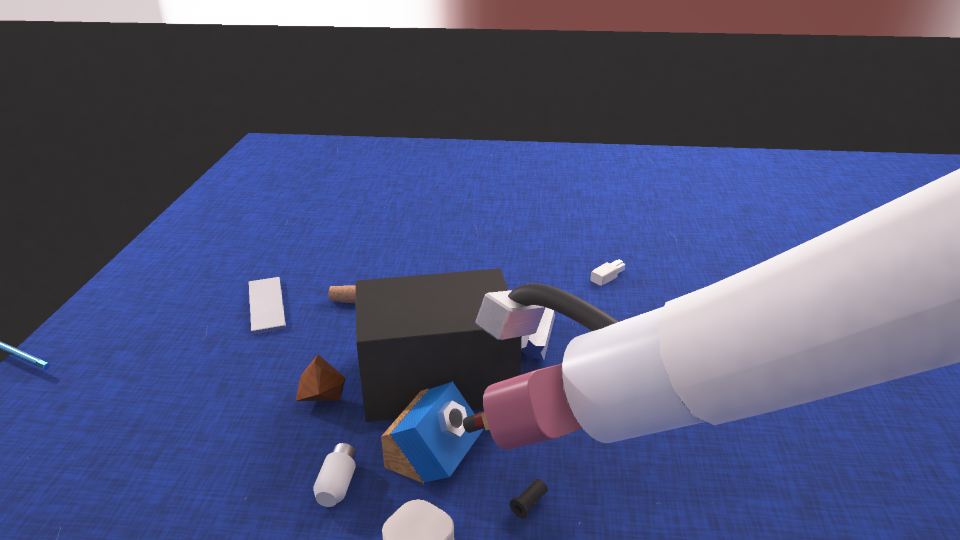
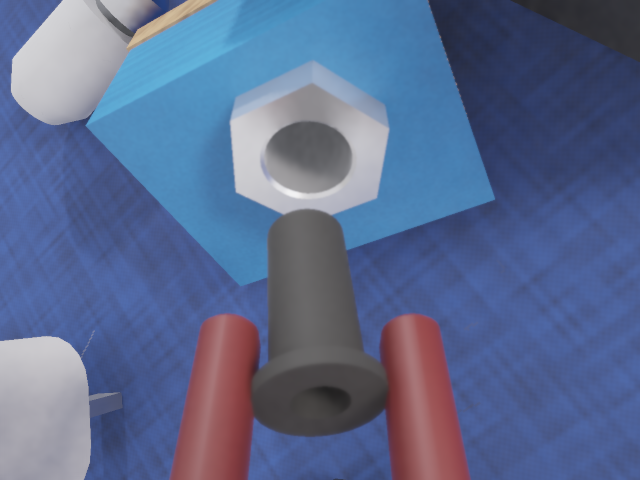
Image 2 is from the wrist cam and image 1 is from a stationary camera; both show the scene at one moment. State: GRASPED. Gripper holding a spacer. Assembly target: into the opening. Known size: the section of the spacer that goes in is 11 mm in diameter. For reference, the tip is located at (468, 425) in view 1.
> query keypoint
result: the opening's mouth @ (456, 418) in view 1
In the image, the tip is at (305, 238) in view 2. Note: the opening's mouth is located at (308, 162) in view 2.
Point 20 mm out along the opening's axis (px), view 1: (476, 412)
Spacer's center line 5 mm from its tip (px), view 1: (473, 423)
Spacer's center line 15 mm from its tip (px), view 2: (313, 320)
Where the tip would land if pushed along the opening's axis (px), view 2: (306, 195)
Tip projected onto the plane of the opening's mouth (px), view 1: (458, 427)

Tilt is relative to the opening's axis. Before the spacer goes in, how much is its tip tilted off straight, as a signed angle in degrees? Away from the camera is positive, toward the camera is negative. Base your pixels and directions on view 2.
+2.9°

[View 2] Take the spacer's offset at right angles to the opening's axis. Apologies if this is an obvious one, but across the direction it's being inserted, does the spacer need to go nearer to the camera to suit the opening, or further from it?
nearer

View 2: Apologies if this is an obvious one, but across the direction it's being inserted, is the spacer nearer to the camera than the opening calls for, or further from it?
further

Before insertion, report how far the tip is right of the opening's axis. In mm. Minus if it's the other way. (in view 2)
0

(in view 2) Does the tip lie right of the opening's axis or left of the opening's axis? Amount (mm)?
0 mm

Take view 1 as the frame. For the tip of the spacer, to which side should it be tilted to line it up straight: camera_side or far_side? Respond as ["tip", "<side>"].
["tip", "far_side"]

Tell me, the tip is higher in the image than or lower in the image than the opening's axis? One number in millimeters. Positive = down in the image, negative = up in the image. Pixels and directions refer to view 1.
6

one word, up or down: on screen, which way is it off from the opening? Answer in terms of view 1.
down
